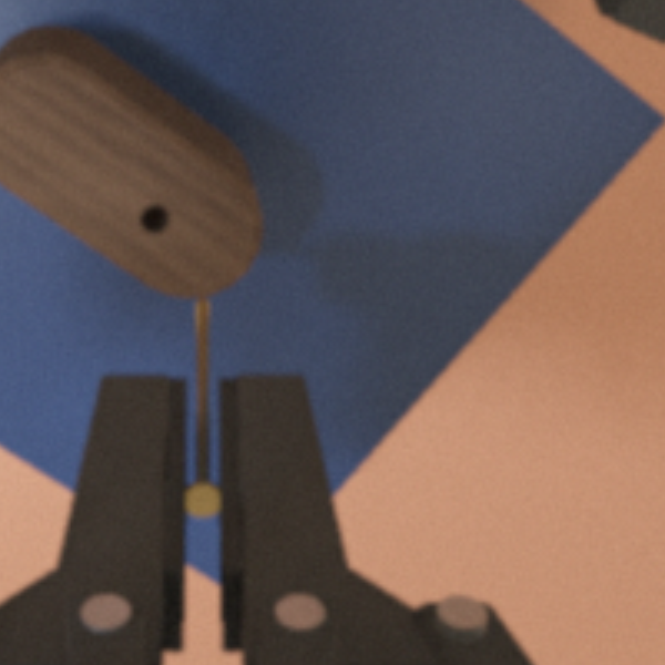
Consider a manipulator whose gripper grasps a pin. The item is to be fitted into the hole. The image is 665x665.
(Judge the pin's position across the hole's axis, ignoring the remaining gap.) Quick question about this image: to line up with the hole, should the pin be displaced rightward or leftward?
It should be displaced leftward.

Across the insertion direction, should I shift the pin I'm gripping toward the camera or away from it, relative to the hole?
I should shift it toward the camera.

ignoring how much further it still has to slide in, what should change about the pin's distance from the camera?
make it closer

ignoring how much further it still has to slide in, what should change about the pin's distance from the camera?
make it closer

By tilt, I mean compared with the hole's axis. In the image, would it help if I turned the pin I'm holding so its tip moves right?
No

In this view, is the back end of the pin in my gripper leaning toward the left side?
Yes

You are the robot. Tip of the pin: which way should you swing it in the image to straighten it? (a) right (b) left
b
